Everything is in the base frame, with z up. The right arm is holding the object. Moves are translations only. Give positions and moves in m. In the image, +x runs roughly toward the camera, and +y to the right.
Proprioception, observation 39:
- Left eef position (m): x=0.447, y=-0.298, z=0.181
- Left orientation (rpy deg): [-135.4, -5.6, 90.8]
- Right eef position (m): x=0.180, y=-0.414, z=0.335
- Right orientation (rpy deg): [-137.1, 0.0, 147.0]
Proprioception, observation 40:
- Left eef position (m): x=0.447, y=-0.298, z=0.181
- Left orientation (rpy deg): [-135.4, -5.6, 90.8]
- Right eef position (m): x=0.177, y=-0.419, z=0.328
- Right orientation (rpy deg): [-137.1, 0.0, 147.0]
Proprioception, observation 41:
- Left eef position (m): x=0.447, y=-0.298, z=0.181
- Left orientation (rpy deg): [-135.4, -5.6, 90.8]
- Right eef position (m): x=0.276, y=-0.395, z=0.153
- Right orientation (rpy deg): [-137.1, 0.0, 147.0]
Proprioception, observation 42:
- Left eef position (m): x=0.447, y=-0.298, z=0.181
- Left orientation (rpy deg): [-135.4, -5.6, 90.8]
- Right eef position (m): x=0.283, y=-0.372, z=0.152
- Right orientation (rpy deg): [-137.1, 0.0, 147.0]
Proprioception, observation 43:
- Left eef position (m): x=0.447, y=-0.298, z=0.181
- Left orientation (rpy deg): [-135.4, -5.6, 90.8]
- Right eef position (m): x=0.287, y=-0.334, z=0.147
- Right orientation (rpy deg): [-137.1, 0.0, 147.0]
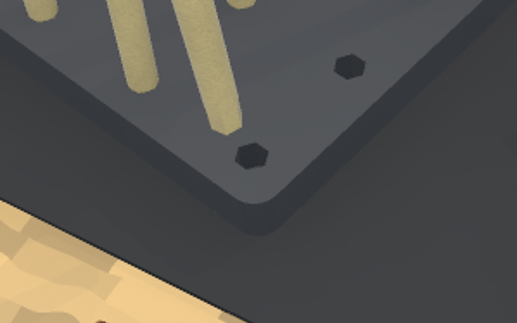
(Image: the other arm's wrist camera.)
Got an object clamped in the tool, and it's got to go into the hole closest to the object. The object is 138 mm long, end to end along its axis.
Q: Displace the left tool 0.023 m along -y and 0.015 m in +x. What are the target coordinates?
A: x=0.462, y=-0.321, z=0.181
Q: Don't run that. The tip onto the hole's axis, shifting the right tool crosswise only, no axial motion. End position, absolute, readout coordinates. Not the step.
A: x=0.287, y=-0.329, z=0.147
